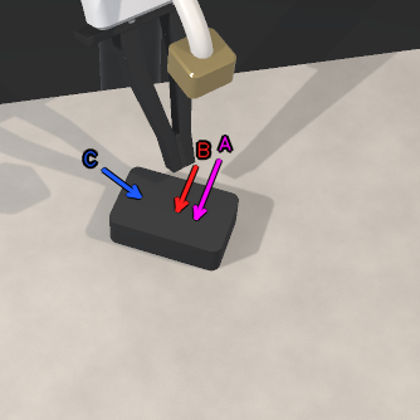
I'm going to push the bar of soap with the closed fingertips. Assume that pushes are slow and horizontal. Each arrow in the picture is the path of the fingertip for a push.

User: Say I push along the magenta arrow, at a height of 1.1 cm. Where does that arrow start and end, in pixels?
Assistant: From (219, 160) to (196, 217)

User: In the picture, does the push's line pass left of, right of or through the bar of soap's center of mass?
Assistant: Right of it

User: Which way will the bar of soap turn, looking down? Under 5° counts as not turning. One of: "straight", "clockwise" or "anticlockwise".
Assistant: clockwise
